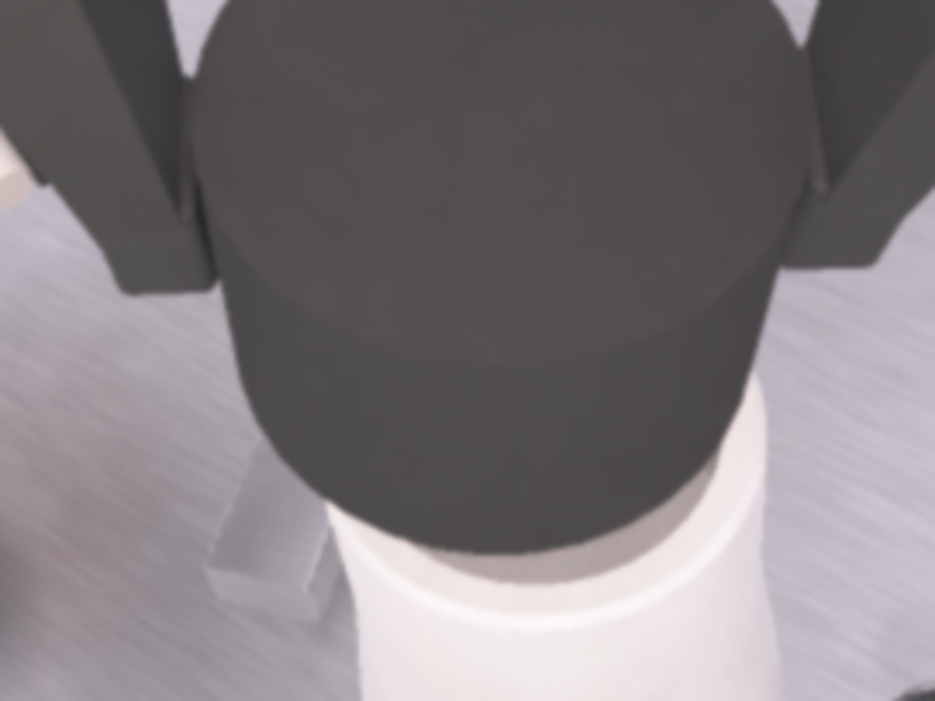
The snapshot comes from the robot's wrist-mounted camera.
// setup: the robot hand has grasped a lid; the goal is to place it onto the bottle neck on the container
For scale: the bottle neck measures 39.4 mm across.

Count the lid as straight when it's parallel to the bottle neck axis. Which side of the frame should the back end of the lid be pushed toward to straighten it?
Left

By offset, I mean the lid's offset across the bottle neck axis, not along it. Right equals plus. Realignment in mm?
2.6 mm

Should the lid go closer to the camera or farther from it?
Closer

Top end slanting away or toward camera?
toward
